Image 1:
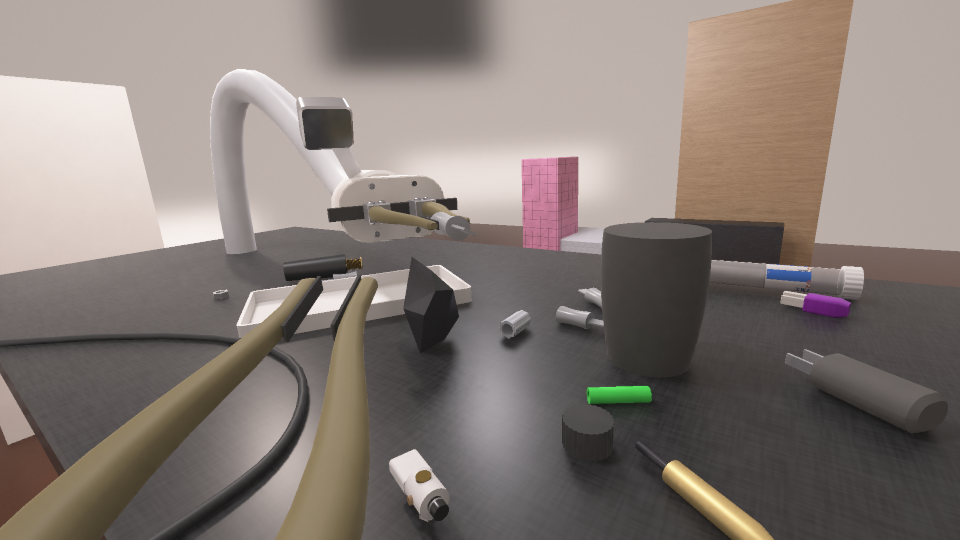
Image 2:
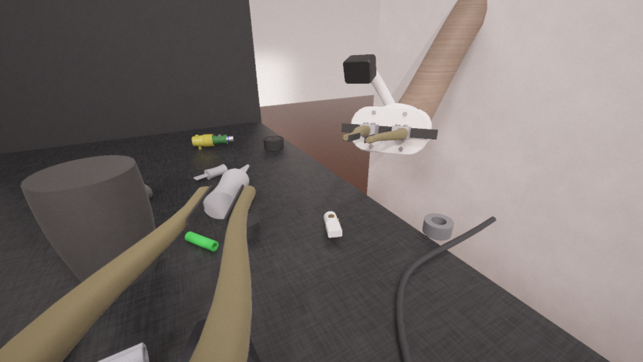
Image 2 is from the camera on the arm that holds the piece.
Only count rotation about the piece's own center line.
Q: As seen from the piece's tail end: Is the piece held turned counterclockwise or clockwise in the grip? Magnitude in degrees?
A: 30.1° counterclockwise
